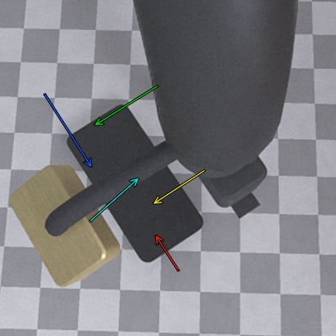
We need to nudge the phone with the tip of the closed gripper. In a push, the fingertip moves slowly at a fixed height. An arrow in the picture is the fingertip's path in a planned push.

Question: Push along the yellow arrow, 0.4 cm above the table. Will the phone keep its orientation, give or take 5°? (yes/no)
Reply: no

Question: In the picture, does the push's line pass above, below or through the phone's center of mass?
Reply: Below it

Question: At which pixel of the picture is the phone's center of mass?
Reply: [134, 181]

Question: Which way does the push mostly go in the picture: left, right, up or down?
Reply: left

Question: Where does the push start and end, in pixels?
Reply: From [204, 170] to [154, 203]
